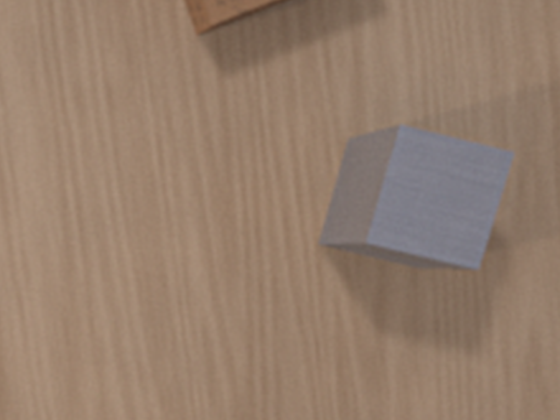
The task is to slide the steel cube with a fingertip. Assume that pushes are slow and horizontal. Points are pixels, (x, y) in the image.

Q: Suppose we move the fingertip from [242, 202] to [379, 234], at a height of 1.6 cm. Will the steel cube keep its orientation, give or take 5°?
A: No.
